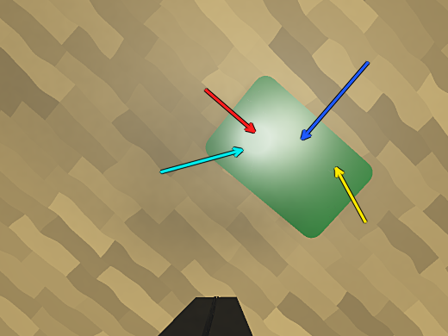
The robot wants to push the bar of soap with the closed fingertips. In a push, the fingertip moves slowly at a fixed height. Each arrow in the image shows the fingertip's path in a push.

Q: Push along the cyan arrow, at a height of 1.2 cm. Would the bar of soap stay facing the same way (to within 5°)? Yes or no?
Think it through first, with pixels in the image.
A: The push goes from (161, 171) to (241, 150).
In the image, it goes mostly right.
The center of mass is at (287, 159).
The push's line passes above the center of mass.
Pushing right, above the center of mass, turns it clockwise.
Answer: No
